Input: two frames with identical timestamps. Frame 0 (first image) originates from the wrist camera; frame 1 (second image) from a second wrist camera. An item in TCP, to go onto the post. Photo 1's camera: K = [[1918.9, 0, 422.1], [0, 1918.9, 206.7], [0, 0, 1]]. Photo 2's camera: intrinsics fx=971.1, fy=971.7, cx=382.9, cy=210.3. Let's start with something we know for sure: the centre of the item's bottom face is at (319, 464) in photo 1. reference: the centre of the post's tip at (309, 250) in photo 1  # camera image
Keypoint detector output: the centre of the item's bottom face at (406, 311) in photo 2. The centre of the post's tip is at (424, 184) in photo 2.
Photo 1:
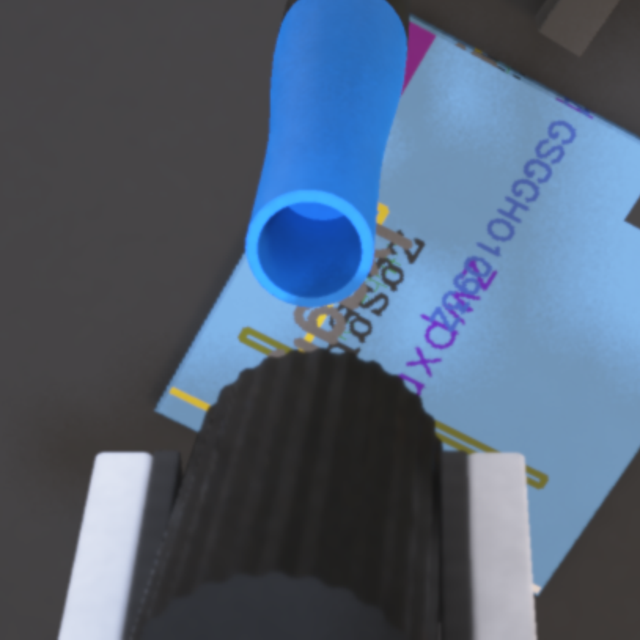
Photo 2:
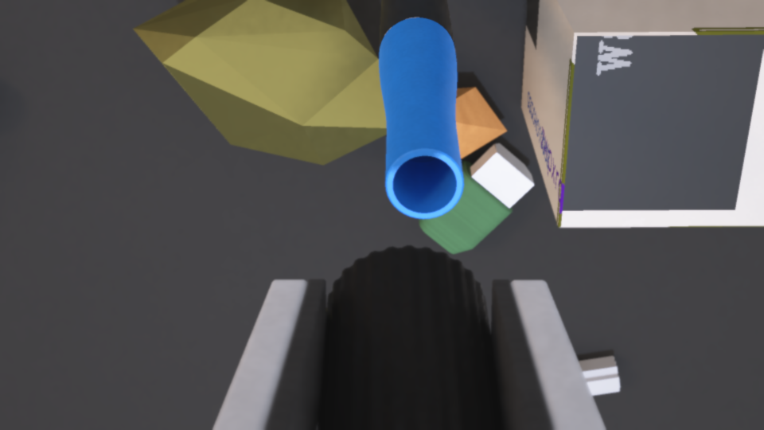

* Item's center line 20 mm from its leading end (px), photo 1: (293, 610)
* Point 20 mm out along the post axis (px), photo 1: (292, 359)
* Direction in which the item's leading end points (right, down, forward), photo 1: [0.03, -0.30, 0.95]
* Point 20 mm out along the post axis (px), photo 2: (428, 258)
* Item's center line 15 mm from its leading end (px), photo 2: (409, 411)
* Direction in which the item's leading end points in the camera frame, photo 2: [0.00, -0.54, 0.84]
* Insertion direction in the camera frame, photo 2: [0.01, -0.46, 0.89]
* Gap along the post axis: 33 mm
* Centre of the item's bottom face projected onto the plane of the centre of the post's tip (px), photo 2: (404, 176)
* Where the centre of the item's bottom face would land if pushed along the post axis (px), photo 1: (343, 264)

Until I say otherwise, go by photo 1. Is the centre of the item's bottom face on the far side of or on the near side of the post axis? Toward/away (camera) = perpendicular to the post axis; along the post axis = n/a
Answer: Far side

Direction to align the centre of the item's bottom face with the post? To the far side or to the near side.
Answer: Near side

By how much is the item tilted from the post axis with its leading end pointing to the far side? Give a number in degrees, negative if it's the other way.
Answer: 5.0

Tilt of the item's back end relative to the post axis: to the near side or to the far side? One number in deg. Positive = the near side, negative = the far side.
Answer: 5.0

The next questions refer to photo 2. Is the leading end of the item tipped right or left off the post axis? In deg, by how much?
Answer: Left, 0.6°

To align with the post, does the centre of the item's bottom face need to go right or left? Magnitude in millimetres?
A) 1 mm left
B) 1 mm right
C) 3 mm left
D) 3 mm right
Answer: D
